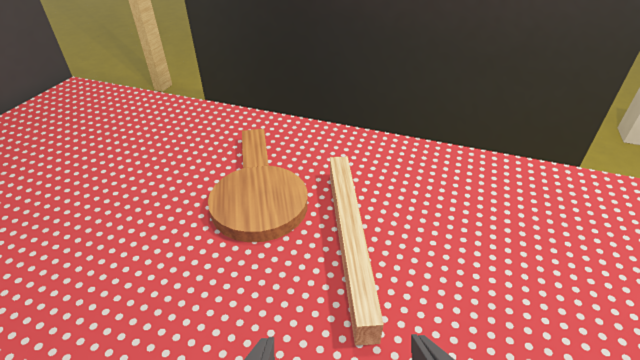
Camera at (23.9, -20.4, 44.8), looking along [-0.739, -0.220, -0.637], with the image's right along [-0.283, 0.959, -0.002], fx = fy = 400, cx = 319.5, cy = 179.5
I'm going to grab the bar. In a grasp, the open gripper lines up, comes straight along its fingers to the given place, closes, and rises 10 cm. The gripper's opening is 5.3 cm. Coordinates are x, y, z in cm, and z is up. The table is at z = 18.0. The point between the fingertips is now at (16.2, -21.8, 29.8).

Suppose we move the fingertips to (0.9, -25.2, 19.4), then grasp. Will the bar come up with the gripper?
Yes.

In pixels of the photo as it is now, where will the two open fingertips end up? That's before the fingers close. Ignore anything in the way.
(312, 234) and (373, 233)

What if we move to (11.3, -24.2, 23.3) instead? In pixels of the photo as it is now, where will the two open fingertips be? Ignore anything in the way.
(274, 318) and (363, 317)

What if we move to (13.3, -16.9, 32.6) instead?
(422, 275) and (565, 273)

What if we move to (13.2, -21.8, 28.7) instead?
(300, 302) and (414, 300)

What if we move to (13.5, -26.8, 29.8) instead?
(194, 268) and (308, 266)

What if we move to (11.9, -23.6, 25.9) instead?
(278, 303) and (376, 301)
